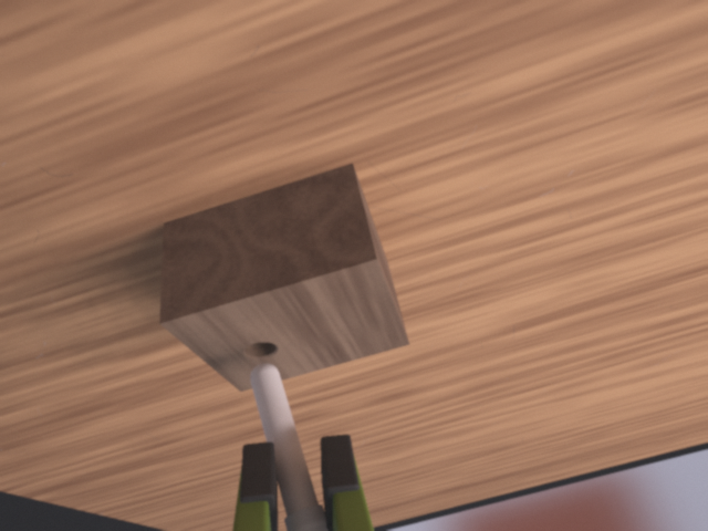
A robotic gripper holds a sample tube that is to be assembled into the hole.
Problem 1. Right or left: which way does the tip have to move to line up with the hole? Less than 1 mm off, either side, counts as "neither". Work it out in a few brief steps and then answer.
Tip at (261, 365), hole at (260, 350)
Gap along the axis ≈ 6.9 mm
Pushed straight in, it lands at (259, 345)
Its miss has a component of 0.6 px left
Scale that way ≈ 3.2 px/mm
Offset = 0.6 / 3.2 = 0.2 mm
Answer: neither
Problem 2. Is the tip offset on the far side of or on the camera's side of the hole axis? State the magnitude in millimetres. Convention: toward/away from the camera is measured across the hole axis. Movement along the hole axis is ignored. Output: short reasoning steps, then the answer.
Tip at (261, 365), hole at (260, 350)
Gap along the axis ≈ 6.9 mm
Pushed straight in, it lands at (259, 345)
Its miss has a component of 5.3 px towards the camera
Scale that way ≈ 1.52 px/mm
Offset = 5.3 / 1.52 = 3.5 mm
Answer: camera's side, 3.5 mm
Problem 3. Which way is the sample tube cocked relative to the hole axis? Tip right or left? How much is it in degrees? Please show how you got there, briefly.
Tip at (261, 365)
30 mm back along its center line: (288, 459)
If it were straight, that would be at (269, 462)
The difference has a component of 19.0 px right
At about 3.67 px/mm, that's 19.0 / 3.67 = 5.2 mm
Its back end leans asin(5.2 / 30) = 10° that way, so its tip points left
Answer: left, 10 degrees
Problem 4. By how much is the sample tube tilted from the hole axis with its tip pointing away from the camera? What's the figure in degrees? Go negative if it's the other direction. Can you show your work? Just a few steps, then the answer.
Tip at (261, 365)
30 mm back along its center line: (288, 459)
If it were straight, that would be at (269, 462)
The difference has a component of 0.5 px away from the camera
At about 1.14 px/mm, that's 0.5 / 1.14 = 0.4 mm
Its back end leans asin(0.4 / 30) = 1° that way, so its tip points towards the camera
Answer: -1
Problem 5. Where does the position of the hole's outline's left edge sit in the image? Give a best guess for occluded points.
(245, 352)
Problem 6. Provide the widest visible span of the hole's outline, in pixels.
31 px
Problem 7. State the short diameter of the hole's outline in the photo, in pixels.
15 px
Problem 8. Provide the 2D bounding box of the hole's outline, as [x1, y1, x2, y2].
[245, 343, 276, 358]
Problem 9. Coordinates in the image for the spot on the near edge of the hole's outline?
(260, 343)
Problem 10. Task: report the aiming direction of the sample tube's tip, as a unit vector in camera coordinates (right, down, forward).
[-0.34, -0.78, 0.52]
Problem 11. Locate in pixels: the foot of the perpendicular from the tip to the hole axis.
(262, 370)
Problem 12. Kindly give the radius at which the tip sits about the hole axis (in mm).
3.5 mm
